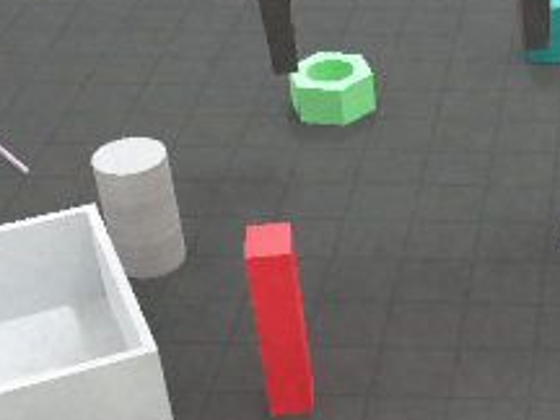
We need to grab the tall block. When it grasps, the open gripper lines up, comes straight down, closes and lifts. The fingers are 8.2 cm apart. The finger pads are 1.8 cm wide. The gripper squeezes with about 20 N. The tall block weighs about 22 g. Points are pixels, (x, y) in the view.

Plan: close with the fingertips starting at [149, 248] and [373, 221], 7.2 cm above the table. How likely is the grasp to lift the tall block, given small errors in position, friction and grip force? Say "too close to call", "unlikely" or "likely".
too close to call
